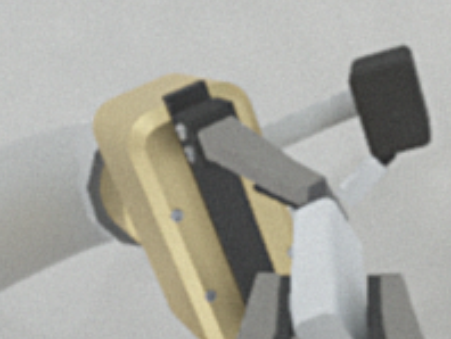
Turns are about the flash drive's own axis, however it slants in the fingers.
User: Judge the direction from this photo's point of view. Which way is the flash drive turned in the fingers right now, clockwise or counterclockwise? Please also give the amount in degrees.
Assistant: 27.0° counterclockwise
